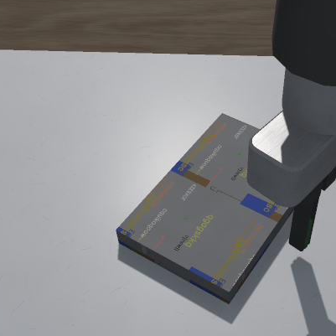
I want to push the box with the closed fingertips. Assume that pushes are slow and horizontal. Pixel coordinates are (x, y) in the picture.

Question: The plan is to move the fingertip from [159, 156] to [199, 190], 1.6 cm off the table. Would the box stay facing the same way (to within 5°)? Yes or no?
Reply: No
